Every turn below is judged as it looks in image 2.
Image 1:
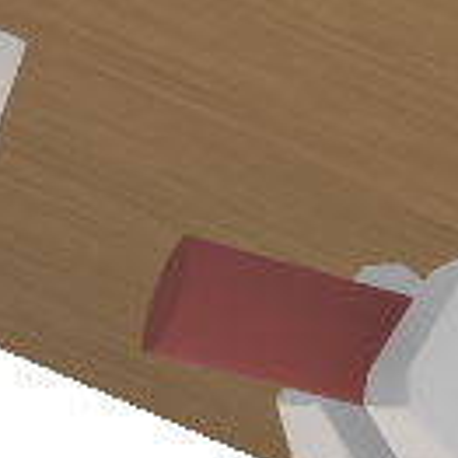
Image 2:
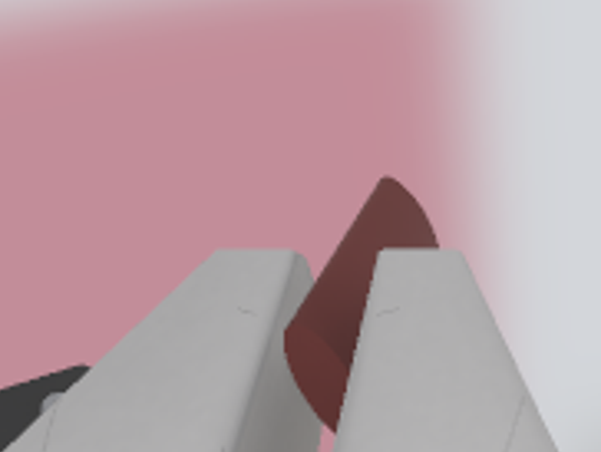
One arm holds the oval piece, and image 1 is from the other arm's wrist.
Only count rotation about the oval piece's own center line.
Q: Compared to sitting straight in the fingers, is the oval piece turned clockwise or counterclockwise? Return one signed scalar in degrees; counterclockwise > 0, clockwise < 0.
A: 28
